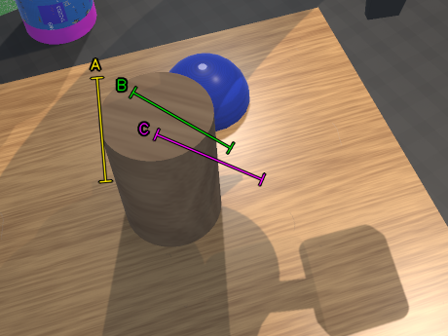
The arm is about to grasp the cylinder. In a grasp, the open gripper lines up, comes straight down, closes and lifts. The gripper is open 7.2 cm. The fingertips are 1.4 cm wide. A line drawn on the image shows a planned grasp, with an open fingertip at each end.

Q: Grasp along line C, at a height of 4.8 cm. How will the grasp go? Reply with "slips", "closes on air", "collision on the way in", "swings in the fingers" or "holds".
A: collision on the way in
